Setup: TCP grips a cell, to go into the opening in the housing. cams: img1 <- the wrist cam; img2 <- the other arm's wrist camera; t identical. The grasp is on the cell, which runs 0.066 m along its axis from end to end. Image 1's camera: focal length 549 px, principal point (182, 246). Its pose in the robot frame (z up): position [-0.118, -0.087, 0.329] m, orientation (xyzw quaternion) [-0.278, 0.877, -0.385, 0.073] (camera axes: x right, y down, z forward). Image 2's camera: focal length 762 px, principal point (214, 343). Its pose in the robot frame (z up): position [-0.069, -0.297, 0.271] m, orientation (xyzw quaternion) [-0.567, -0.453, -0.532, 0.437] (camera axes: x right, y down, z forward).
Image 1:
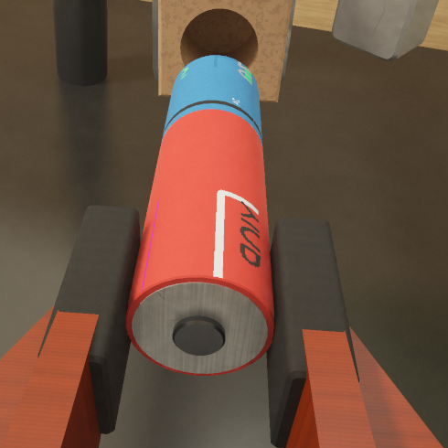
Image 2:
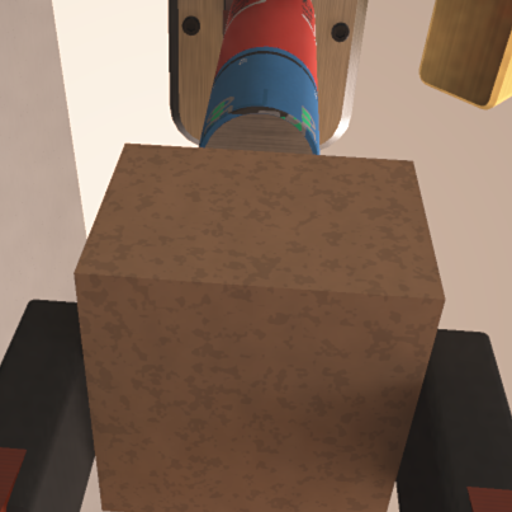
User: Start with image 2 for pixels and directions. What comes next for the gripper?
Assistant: It's lined up and straight, so guide it straight in.
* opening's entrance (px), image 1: (219, 49)
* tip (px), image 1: (215, 97)
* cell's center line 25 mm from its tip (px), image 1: (210, 159)
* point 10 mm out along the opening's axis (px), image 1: (217, 64)
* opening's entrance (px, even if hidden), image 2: (246, 274)
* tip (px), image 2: (257, 166)
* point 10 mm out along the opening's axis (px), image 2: (250, 229)
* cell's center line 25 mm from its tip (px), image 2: (264, 98)
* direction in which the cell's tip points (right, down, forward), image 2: [-0.09, 0.65, -0.76]
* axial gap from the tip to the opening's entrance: 27.6 mm
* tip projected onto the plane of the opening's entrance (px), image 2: (247, 275)
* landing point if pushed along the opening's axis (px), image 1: (218, 48)
